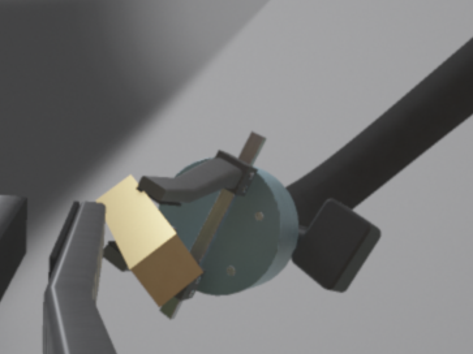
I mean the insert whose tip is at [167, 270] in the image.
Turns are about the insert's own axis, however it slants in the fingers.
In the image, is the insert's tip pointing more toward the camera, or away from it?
Toward
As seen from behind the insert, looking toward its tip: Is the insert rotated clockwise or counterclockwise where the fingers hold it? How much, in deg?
Counterclockwise, 29°
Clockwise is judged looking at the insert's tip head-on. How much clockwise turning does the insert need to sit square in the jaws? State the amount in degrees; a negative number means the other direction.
-29
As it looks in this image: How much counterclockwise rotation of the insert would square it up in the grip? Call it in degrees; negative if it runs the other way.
+29
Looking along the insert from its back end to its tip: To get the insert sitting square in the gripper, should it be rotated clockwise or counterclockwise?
Clockwise
